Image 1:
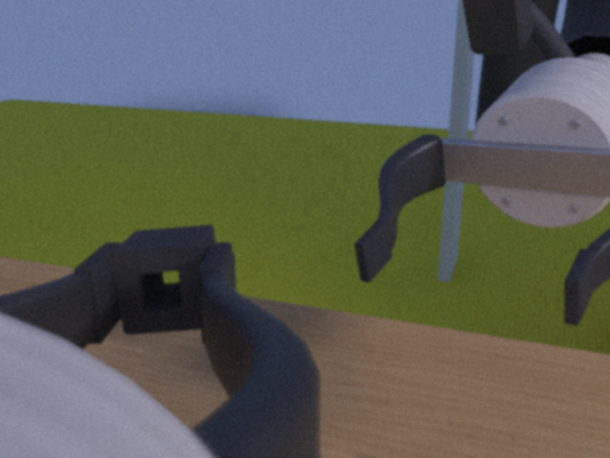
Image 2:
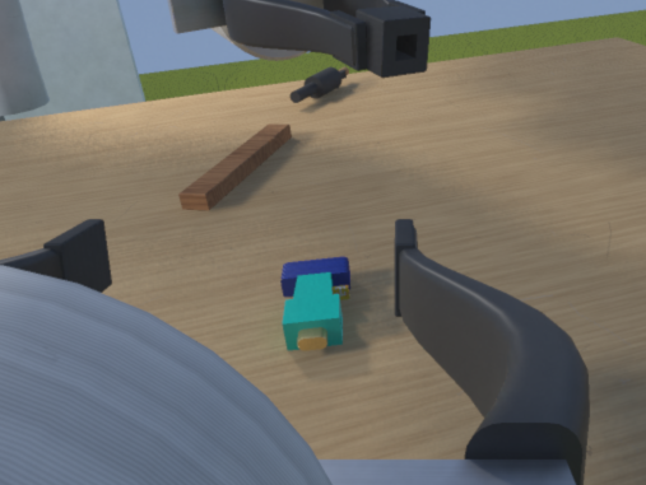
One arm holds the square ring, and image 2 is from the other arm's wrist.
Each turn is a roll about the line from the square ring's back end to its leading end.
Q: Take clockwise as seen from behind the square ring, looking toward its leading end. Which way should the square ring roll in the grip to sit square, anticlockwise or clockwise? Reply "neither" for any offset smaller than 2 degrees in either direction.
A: Clockwise
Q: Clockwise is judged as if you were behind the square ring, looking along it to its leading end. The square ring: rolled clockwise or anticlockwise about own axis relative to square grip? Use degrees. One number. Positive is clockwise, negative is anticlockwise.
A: -5
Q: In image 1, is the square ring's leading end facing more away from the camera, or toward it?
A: Away
